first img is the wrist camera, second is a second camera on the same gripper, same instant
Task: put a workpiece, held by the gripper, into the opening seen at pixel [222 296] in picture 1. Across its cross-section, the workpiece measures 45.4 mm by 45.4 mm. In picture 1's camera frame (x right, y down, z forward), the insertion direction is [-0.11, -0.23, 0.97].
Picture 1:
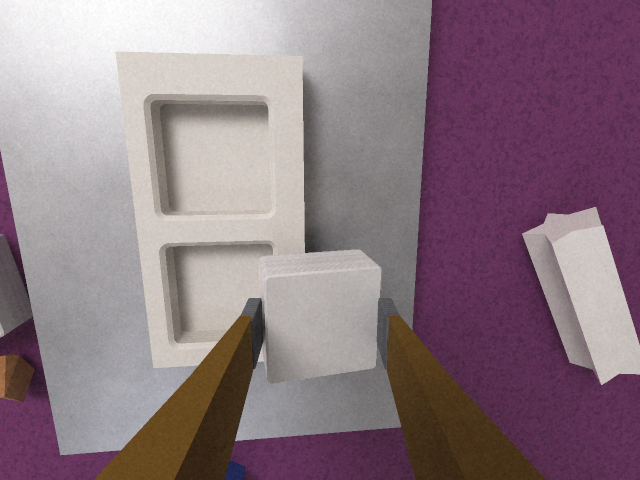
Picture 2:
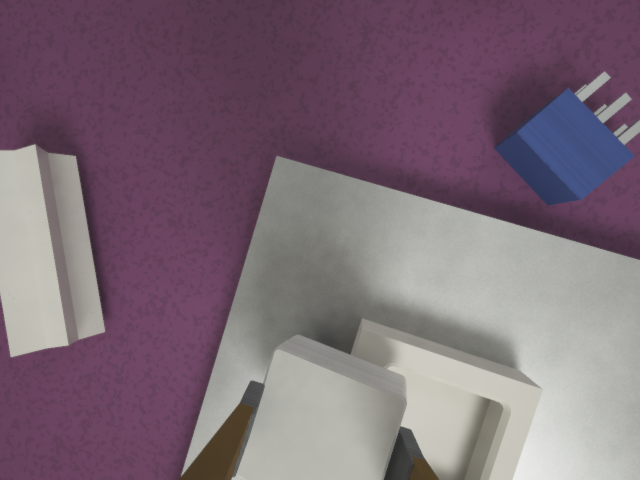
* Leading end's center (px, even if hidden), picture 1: [311, 300]
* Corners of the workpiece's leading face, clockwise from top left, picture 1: [259, 257], [360, 250], [356, 338], [263, 350]
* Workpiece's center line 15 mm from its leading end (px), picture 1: [319, 316]
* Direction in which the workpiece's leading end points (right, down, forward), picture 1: [-0.24, -0.27, 0.93]
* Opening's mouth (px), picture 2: [428, 442]
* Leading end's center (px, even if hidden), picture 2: [331, 410]
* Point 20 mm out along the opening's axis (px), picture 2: [440, 477]
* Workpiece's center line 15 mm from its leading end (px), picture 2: [322, 427]
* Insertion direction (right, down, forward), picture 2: [0.11, -0.01, 0.99]
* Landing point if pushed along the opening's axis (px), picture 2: [332, 403]
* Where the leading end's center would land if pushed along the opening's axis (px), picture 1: [310, 295]
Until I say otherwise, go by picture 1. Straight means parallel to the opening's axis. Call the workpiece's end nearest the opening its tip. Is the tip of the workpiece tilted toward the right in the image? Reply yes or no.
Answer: no
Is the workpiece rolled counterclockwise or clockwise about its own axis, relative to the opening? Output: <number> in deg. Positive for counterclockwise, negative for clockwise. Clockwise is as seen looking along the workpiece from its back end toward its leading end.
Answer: 0
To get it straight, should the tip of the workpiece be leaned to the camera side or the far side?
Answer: Lean it 2° to the far side.
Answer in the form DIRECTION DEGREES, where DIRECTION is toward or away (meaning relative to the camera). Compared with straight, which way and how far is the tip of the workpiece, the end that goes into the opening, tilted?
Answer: toward 2
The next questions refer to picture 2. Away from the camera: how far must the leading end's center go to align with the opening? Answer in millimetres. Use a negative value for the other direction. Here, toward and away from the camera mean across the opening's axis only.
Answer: 17.1
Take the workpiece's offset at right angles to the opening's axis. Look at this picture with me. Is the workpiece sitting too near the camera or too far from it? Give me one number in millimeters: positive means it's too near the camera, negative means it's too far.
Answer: +17.1 mm
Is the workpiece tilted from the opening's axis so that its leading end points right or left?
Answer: Right
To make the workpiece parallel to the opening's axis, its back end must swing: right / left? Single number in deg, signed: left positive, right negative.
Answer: -6
